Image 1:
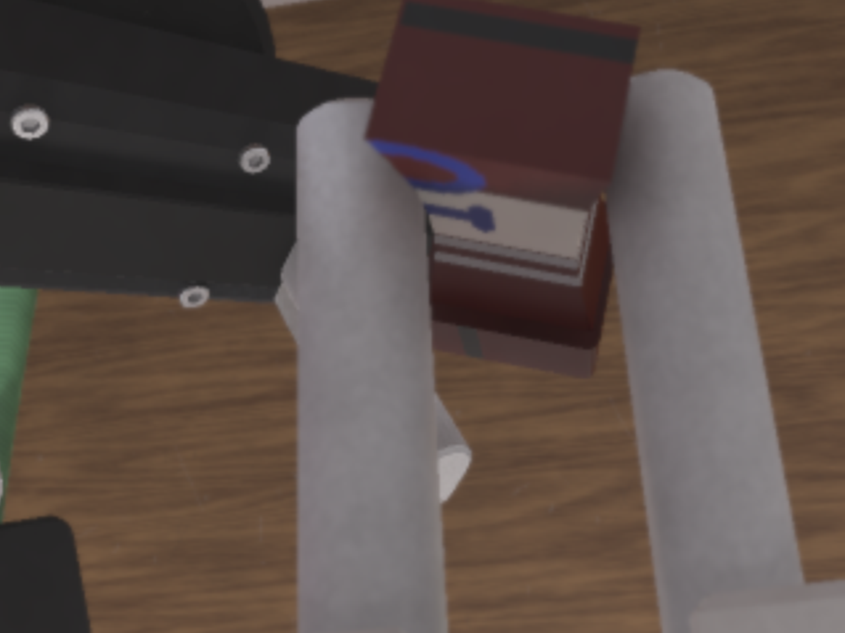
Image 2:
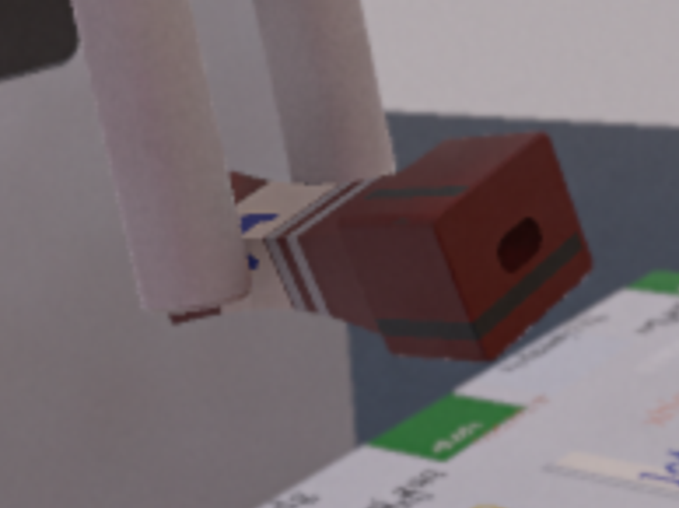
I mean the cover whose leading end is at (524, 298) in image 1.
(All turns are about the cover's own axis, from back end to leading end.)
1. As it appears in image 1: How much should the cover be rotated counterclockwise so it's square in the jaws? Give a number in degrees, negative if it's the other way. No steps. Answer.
17
